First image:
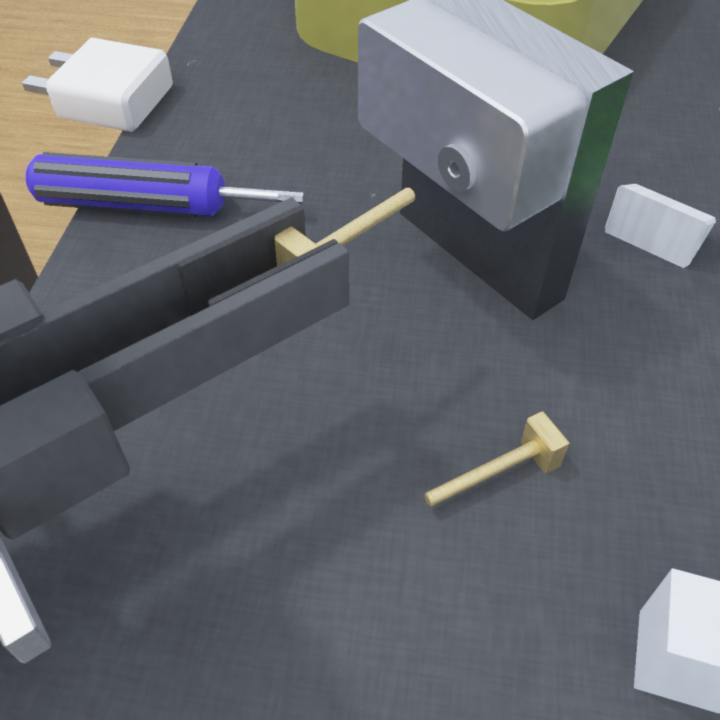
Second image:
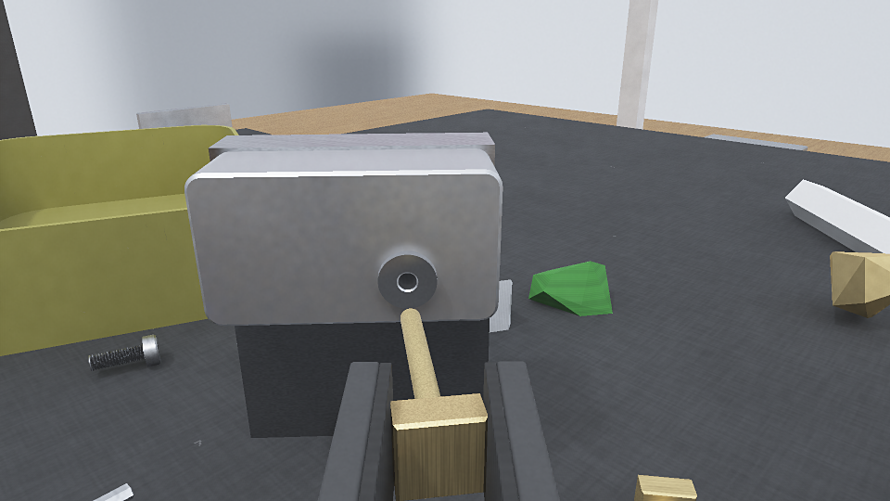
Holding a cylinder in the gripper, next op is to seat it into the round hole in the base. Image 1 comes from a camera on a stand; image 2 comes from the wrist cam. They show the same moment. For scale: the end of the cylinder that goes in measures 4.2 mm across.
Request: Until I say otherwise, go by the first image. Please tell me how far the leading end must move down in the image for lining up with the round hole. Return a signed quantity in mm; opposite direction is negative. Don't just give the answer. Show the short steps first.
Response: Leading end at (410, 194), round hole at (453, 169)
Gap along the axis ≈ 17.4 mm
Pushed straight in, it lands at (455, 170)
Its miss has a component of 1.7 px down in the image
Scale that way ≈ 3.43 px/mm
Offset = 1.7 / 3.43 = 0.5 mm
So: -0.5
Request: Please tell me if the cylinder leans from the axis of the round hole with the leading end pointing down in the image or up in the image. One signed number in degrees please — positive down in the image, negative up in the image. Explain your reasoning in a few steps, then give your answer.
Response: Leading end at (410, 194)
20 mm back along its center line: (360, 225)
If it were straight, that would be at (355, 222)
The difference has a component of 4.5 px down in the image
At about 3.67 px/mm, that's 4.5 / 3.67 = 1.2 mm
Its back end leans asin(1.2 / 20) = 3° that way, so its leading end points up in the image
So: -3
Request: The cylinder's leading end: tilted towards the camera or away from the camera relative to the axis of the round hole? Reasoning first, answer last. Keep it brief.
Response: If it were straight, the cylinder would be seen about 58° from end-on
It's seen about 53° from end-on
Its back end leans 58 - 53 = 5° towards the camera, so its leading end points away from the camera
So: away
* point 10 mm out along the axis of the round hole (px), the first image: (428, 182)
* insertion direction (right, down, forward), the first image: [0.78, -0.48, 0.39]
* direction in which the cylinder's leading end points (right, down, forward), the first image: [0.72, -0.53, 0.46]
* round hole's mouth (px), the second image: (407, 282)
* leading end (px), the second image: (410, 316)
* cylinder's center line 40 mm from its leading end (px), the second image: (436, 439)
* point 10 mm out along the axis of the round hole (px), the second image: (407, 301)
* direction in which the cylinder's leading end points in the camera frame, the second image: [-0.14, -0.35, 0.93]
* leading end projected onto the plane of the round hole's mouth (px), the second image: (410, 282)
